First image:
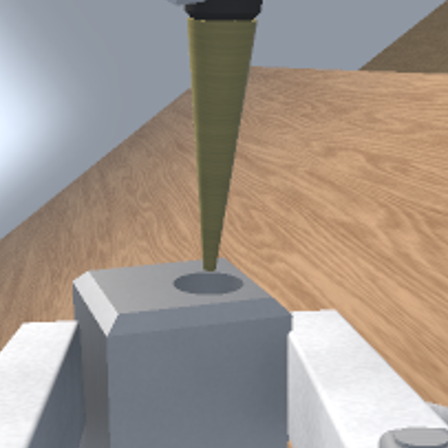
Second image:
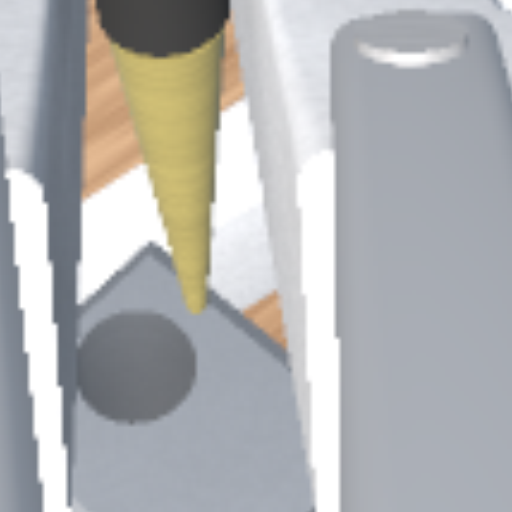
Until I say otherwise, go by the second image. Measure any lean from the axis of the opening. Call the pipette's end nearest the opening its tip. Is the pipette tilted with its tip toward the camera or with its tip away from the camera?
It's tilted 3° with its tip toward the camera.
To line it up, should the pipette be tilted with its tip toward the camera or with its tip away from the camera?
Tilt it 3° with its tip away from the camera.
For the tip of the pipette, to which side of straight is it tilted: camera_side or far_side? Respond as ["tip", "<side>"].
["tip", "camera_side"]
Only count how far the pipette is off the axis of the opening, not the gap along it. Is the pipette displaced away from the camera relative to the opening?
Yes
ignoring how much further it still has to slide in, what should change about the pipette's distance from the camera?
make it closer
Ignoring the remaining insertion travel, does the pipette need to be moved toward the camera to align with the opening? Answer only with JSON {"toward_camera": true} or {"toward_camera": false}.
{"toward_camera": true}
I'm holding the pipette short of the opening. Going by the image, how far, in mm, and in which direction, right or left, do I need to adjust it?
5.8 mm, left
